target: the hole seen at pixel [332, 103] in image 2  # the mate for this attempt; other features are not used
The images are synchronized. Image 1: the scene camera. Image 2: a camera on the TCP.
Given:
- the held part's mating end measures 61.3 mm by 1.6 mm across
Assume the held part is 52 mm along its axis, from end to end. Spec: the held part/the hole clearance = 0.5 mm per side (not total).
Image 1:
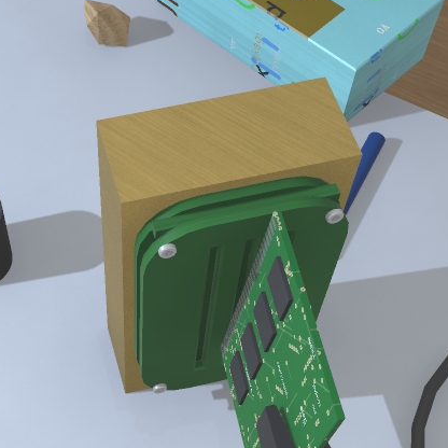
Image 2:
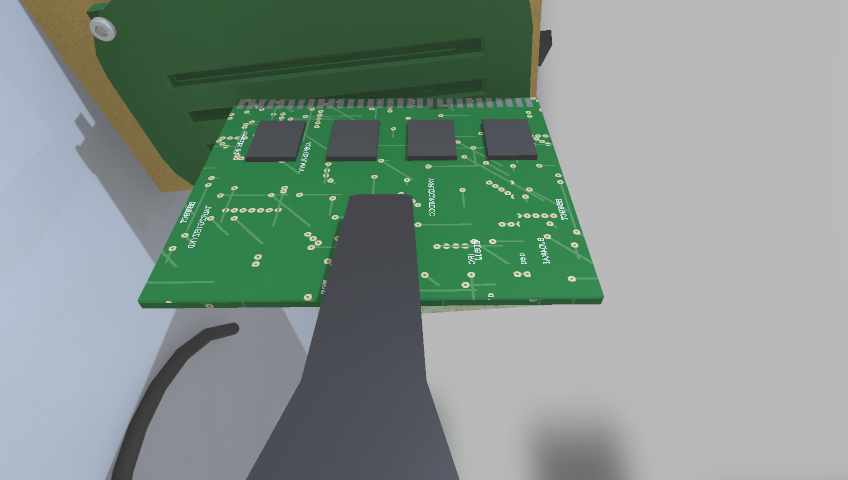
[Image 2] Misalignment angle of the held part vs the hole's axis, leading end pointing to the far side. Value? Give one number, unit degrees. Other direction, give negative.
5

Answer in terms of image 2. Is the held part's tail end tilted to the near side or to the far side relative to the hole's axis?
near side

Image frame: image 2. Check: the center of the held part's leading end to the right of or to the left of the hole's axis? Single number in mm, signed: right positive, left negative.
11.1

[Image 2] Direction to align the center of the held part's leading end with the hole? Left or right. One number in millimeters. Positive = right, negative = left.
-11.1

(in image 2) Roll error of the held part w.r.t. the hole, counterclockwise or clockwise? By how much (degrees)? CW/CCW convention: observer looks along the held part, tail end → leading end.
7° clockwise

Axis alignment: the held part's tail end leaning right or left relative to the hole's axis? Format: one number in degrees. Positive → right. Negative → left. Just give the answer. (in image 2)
-1

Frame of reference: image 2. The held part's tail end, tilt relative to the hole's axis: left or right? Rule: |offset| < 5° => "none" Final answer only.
none

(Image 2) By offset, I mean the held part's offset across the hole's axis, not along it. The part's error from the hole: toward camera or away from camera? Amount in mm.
Toward camera, 3.1 mm.

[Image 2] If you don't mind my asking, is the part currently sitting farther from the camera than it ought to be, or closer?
closer
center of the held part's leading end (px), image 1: [246, 286]
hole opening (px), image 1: [239, 308]
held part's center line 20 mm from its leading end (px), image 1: [265, 354]
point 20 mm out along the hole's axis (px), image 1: [262, 374]
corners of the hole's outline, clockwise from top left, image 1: [247, 241], [258, 239], [232, 361], [223, 363]
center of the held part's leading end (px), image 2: [387, 101]
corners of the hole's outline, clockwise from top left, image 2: [187, 113], [483, 81], [483, 92], [193, 123]
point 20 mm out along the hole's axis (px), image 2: [320, 167]
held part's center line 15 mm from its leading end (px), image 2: [384, 143]
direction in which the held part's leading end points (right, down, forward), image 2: [-0.01, -0.71, 0.70]
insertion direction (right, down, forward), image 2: [0.00, -0.76, 0.64]
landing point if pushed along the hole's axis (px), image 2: [387, 100]
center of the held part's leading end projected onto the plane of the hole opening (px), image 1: [246, 285]

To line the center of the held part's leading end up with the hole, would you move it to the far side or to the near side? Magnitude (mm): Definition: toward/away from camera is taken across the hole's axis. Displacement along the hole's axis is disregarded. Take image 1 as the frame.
10.9 mm to the far side

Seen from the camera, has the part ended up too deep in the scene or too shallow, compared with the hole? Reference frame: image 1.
Too shallow
